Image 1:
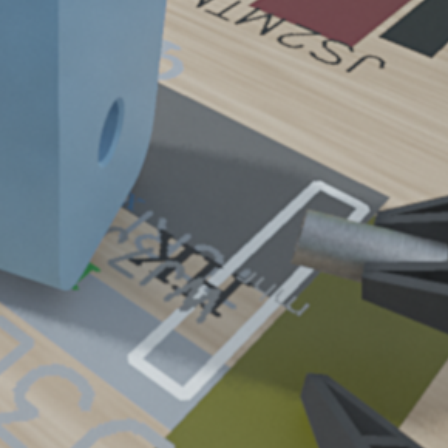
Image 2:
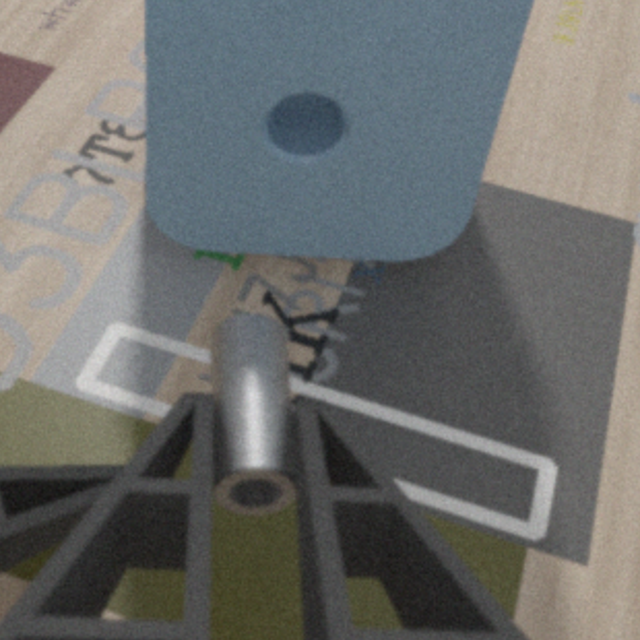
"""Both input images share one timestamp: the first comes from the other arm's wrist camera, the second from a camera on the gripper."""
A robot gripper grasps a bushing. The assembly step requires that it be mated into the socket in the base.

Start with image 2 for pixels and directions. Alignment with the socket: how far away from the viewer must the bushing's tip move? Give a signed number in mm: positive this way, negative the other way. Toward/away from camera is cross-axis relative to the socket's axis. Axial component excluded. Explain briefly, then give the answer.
Image 2: tip at (248, 339), socket at (305, 129)
Image 1: tip at (299, 236), socket at (111, 132)
Let g be the gap along the axis, d the offset away from image 2's camera, and s the offset to the right in image 2
s ≈ -9.4 mm
In image 2 it looks 29.3 mm out along the axis: 0.61 g + 0.79 d + 0.03 s = 29.3
In image 1 it looks 40.5 mm out along the axis: 0.96 g + 0.18 d + 0.19 s = 40.5
Solving: g = 43.3 mm, d = 4.0 mm
Answer: -4.0

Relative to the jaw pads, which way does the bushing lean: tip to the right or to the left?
Left

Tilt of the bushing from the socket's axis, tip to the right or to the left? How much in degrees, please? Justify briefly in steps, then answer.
Tip at (248, 339)
20 mm back along its center line: (253, 454)
If it were straight, that would be at (247, 454)
The difference has a component of 6.3 px to the right
At about 7.65 px/mm, that's 6.3 / 7.65 = 0.8 mm
Its rear end leans asin(0.8 / 20) = 2° that way, so its tip points to the left
Answer: 2° left
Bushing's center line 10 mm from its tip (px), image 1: (351, 250)
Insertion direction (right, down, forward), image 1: [-0.92, -0.31, 0.25]
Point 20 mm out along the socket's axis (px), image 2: (309, 208)
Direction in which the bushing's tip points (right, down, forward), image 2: [-0.04, -0.73, 0.69]
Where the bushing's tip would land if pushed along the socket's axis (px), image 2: (250, 150)
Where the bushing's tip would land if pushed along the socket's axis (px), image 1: (94, 177)

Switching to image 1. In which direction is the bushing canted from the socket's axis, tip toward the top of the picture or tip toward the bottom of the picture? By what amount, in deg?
2° down
